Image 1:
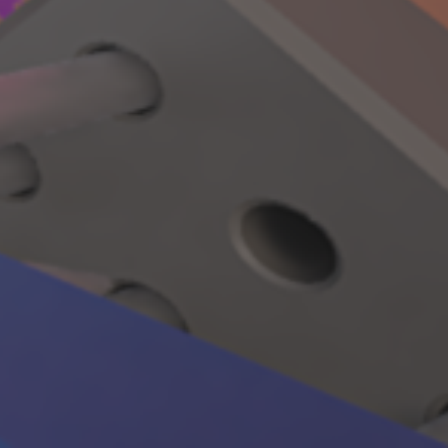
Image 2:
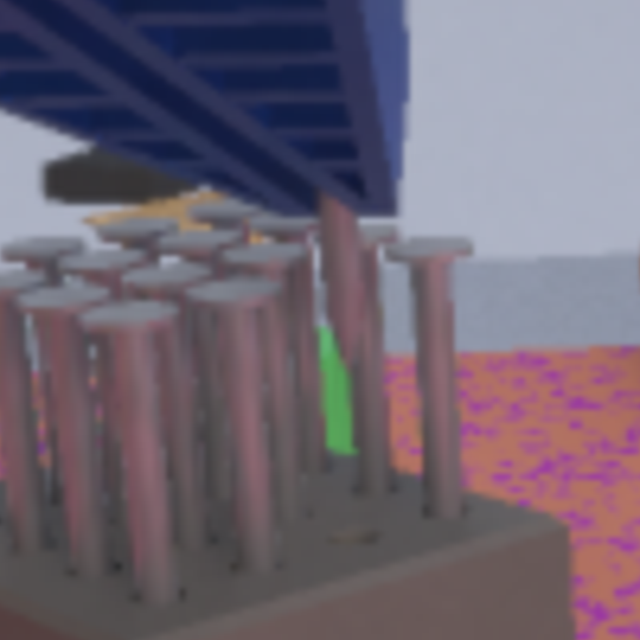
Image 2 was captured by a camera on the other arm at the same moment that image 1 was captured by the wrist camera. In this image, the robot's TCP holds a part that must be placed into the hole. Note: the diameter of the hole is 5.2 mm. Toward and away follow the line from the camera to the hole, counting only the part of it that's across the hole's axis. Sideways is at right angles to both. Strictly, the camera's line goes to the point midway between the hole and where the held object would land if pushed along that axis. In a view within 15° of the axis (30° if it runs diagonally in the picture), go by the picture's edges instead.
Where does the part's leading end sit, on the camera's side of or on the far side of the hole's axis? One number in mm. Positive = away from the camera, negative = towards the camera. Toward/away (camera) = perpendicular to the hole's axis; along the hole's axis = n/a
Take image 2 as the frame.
1.9
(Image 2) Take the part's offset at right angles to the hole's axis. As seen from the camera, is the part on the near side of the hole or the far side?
far
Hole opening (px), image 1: [284, 244]
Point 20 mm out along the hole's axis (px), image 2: [340, 360]
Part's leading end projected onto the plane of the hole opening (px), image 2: [360, 531]
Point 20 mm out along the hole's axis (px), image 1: [125, 305]
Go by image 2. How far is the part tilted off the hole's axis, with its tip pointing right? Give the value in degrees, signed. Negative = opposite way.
0
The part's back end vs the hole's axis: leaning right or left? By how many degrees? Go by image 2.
0°
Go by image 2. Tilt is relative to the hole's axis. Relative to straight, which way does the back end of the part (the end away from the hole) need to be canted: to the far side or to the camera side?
Camera side
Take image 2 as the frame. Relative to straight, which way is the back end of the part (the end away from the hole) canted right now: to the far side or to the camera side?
Far side
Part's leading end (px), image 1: [105, 280]
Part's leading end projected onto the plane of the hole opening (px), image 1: [247, 229]
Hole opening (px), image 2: [354, 537]
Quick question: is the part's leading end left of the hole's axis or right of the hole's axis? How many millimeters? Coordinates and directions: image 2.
0.7 mm right
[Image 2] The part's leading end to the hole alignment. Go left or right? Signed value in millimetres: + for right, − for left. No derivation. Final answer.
-0.7
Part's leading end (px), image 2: [348, 373]
